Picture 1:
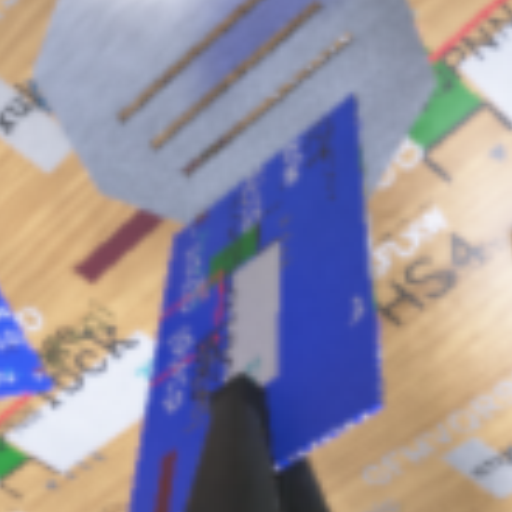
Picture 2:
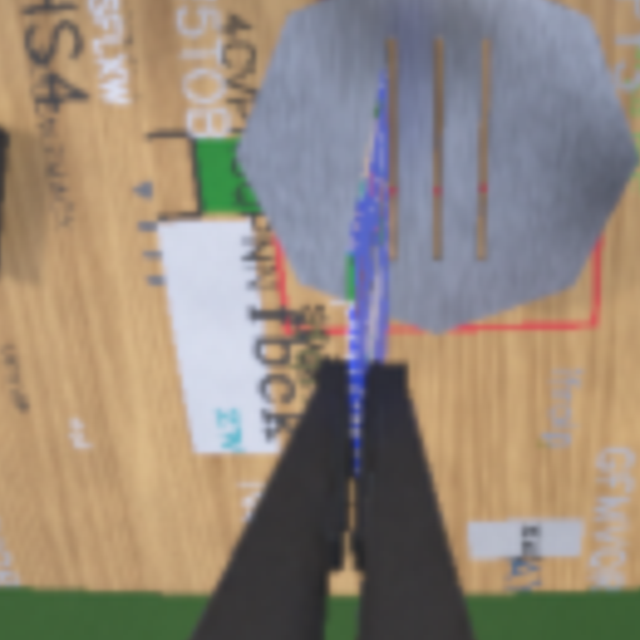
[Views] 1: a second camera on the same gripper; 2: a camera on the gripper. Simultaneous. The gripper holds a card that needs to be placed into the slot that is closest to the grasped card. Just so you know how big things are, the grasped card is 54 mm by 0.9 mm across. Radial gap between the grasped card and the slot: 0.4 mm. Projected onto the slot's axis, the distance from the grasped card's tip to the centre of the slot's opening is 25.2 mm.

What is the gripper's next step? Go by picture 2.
It's lined up and straight, so guide it straight in.
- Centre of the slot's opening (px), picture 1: (263, 108)
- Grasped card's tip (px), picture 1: (260, 168)
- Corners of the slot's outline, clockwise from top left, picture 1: (182, 171), (346, 35), (351, 39), (187, 175)
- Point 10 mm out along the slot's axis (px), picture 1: (262, 130)
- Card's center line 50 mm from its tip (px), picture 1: (251, 327)
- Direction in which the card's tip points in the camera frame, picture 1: [0.09, -0.53, 0.84]
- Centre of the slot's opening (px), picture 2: (391, 154)
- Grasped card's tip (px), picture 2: (386, 195)
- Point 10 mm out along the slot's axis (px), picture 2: (389, 169)
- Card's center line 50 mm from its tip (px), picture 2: (371, 308)
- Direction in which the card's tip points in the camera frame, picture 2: [0.00, -0.46, 0.89]
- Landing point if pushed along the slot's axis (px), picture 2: (391, 154)
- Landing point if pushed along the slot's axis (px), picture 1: (263, 108)
